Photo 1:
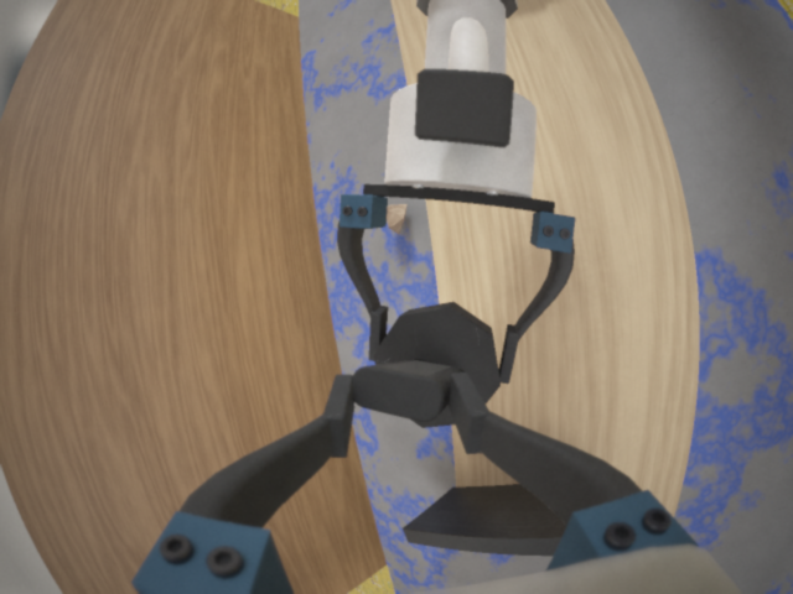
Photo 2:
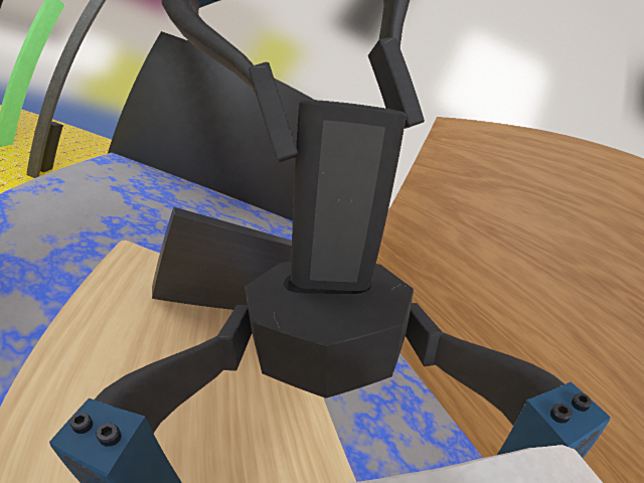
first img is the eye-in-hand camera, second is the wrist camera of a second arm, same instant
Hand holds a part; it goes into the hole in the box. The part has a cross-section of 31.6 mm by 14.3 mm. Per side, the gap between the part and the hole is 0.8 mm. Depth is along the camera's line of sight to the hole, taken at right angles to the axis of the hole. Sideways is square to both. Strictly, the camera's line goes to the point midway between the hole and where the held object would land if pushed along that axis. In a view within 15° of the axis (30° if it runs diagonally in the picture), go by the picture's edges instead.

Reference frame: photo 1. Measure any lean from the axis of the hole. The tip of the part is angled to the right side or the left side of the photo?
It is angled to the right side.
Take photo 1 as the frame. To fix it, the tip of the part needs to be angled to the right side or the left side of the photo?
It needs to be angled to the left side.
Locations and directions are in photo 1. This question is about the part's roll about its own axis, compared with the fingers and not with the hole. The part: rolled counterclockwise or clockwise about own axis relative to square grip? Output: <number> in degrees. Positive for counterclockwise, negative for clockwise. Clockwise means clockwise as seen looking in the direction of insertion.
-10
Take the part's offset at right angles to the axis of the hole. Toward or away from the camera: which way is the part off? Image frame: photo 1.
Toward the camera
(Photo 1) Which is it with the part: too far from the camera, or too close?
Too close to the camera, 2.1 mm.
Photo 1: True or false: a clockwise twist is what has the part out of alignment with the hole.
False
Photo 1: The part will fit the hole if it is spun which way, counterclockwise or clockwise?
clockwise
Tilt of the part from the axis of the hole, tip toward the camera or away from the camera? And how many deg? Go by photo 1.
Away, 11°
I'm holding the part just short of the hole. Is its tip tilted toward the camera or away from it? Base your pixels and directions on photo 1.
Away from the camera.
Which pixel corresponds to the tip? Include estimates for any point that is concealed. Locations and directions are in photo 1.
[432, 377]
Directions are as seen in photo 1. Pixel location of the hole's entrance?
[435, 380]
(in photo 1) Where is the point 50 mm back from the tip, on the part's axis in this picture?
[406, 388]
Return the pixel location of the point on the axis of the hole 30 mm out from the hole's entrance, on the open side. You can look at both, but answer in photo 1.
[426, 402]
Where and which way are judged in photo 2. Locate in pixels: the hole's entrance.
[327, 282]
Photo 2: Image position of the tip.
[330, 279]
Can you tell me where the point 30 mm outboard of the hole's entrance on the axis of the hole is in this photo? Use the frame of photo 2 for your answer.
[327, 209]
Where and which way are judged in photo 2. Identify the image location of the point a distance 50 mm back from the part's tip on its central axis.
[347, 152]
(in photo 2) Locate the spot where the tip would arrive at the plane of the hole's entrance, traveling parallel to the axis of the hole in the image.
[330, 285]
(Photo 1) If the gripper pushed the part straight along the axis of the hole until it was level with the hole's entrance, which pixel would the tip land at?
[433, 375]
